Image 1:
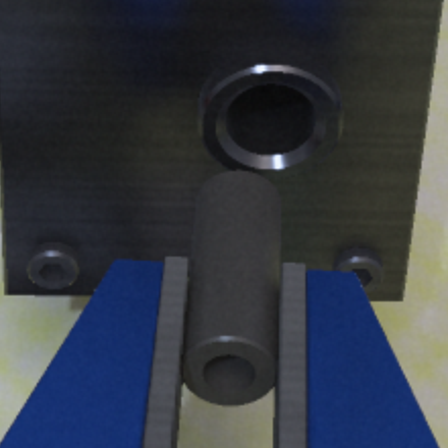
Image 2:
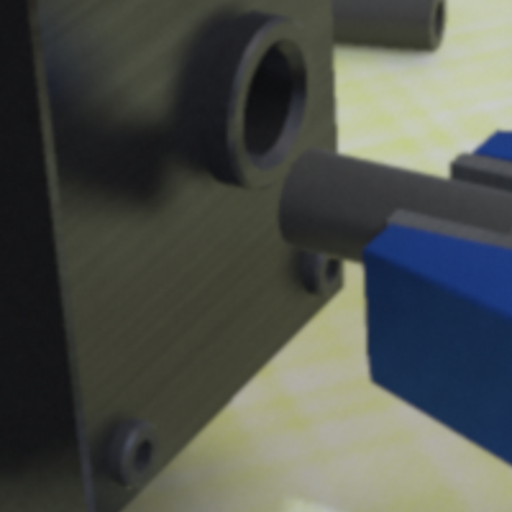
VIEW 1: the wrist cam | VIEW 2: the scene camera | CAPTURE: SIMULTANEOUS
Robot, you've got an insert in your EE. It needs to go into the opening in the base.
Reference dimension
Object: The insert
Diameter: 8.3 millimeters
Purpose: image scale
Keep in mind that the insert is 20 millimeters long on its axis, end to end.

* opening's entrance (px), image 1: (270, 126)
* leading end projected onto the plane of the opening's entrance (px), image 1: (238, 175)
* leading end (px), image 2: (305, 197)

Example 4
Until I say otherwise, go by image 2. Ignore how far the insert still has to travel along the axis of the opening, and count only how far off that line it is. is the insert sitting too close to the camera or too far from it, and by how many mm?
too far from the camera, 0.8 mm

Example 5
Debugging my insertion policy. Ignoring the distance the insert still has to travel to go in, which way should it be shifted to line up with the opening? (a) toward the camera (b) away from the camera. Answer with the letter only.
a
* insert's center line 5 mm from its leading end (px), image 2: (358, 211)
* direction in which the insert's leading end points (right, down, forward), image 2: [-0.83, -0.24, 0.51]

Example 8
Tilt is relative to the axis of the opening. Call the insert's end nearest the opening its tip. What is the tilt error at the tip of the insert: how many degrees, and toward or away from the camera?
2° away from the camera
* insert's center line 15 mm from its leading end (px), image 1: (231, 325)
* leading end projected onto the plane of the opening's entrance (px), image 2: (262, 188)
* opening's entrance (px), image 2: (275, 104)
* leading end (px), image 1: (238, 203)
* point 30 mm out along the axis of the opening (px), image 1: (282, 380)
